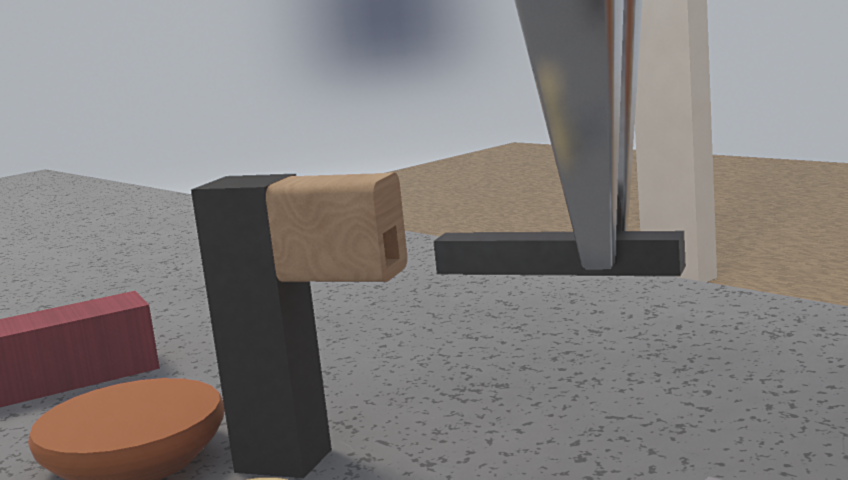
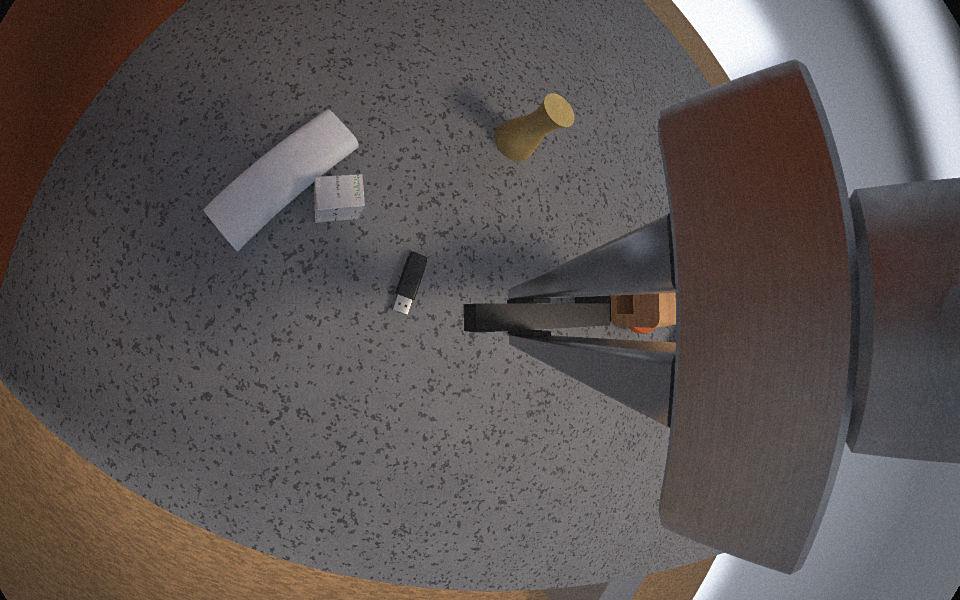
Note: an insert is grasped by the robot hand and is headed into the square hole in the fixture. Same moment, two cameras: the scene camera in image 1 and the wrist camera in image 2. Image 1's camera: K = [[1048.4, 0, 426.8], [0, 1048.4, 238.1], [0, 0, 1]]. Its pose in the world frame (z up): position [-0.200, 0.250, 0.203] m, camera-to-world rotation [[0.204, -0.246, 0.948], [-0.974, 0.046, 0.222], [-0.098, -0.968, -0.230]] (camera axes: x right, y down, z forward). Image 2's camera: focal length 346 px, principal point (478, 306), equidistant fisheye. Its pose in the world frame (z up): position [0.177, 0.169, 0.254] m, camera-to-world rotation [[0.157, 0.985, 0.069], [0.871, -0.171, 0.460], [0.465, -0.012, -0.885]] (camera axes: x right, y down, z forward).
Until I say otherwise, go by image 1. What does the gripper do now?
Move the insert 3 mm toward the top of the picture and 8 mm toward the viewer. Then push it straight in.
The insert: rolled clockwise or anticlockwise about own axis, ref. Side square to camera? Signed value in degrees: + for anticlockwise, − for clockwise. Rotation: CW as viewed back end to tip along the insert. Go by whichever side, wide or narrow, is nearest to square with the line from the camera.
15
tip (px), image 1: (441, 253)
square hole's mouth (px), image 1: (391, 246)
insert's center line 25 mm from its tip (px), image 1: (498, 253)
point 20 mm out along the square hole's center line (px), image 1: (436, 246)
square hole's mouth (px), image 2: (624, 303)
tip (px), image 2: (602, 314)
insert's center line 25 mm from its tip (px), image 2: (575, 315)
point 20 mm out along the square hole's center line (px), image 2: (606, 304)
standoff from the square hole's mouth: 19 mm
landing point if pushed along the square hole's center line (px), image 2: (619, 313)
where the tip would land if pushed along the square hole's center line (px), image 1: (398, 253)
